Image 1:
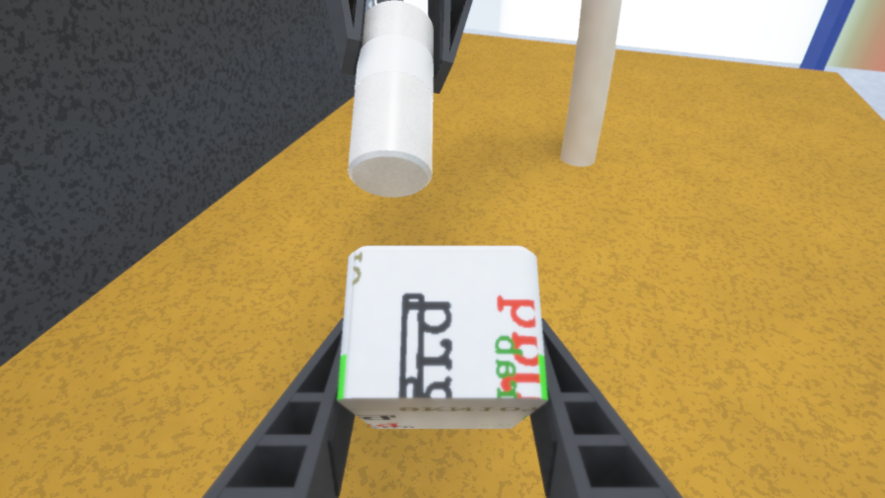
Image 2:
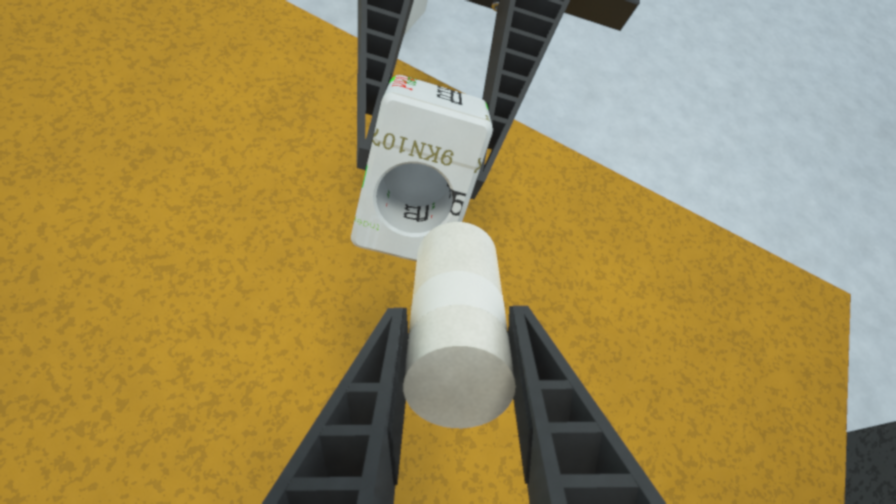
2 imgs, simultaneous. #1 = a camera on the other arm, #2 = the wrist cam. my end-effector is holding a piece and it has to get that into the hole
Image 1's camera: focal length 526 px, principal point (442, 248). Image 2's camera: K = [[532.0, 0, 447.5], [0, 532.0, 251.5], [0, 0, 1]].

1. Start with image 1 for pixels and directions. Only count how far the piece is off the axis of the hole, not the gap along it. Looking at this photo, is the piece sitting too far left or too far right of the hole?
It's sitting too far left.
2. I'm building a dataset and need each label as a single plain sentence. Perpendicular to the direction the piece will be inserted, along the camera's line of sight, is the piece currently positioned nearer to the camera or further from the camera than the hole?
It is positioned nearer to the camera.
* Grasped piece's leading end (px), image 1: (389, 178)
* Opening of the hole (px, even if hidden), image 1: (442, 297)
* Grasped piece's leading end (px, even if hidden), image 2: (456, 255)
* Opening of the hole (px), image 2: (414, 200)
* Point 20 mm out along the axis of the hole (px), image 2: (409, 232)
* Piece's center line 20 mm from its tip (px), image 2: (457, 302)
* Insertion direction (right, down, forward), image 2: [0.00, -0.49, 0.87]
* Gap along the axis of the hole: 28.3 mm
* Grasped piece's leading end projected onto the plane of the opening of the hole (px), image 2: (455, 206)
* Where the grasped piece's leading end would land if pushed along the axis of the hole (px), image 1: (384, 295)
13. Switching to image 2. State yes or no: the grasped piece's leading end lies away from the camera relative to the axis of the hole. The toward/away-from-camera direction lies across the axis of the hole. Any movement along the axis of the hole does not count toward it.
Yes
